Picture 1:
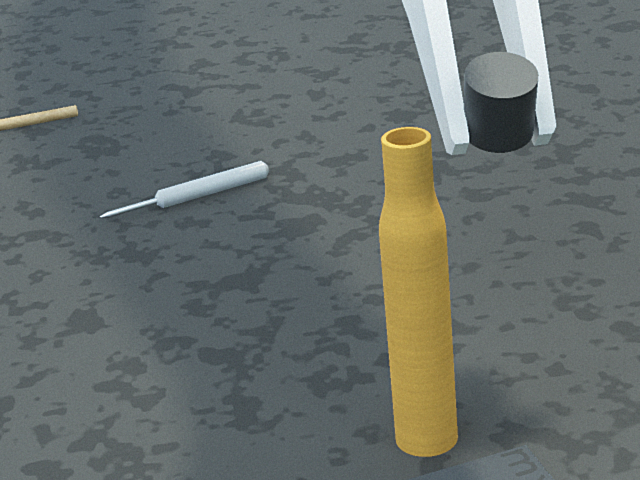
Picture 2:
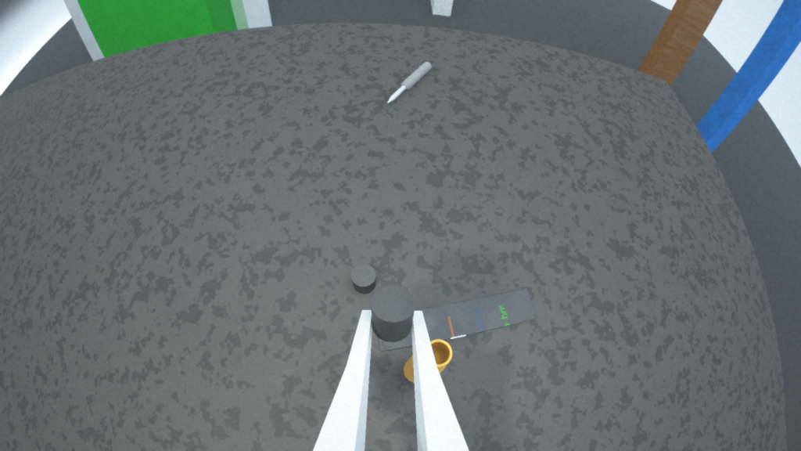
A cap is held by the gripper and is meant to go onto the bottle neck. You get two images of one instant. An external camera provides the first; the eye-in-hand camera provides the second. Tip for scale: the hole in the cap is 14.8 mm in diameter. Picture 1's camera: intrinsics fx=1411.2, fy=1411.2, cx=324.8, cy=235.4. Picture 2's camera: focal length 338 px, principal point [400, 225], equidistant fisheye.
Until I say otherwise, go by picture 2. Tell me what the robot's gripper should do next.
Swing the cap's back end 17° toward the bottom of the picture, pivoting on its leading end. Shift the cap 21.7 mm to the right and 12.6 mm toward the bottom of the picture. Then slide it straight on.
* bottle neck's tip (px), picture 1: [406, 136]
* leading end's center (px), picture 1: [497, 130]
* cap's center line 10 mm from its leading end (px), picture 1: [499, 99]
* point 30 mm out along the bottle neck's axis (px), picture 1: [398, 29]
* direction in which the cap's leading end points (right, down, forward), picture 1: [0.04, 0.71, 0.71]
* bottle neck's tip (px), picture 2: [438, 353]
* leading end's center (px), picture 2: [391, 324]
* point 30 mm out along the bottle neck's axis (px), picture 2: [451, 342]
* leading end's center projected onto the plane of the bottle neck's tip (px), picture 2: [391, 326]
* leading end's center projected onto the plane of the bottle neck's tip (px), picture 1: [498, 144]
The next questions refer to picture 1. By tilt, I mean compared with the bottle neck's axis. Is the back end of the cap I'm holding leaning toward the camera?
Yes.
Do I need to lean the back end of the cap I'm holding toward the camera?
No.
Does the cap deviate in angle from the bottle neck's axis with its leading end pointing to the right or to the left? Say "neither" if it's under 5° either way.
neither
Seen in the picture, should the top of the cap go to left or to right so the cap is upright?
left
